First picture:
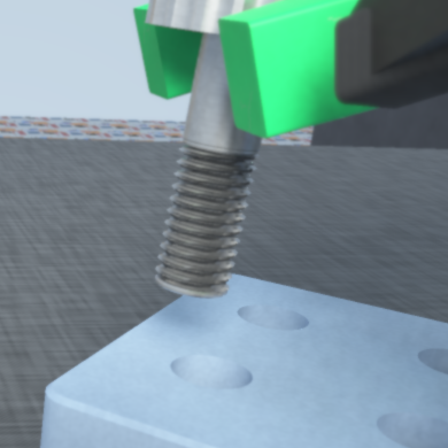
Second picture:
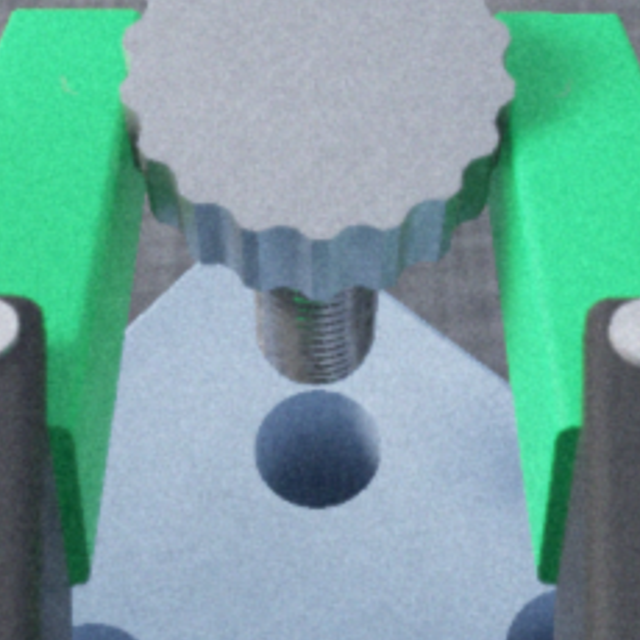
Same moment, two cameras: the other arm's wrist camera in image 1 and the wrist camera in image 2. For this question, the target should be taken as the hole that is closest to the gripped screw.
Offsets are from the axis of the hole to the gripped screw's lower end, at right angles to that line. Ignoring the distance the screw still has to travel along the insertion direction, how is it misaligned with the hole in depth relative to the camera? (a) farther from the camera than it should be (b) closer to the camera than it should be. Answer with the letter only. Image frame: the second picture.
a
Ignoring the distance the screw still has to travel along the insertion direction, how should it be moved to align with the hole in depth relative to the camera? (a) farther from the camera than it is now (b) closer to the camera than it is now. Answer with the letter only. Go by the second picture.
b
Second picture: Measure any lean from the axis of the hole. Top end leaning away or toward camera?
toward
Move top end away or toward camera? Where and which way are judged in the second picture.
away
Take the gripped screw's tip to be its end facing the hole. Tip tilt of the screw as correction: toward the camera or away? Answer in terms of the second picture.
As correction, the tip should be tilted 5° toward the camera.
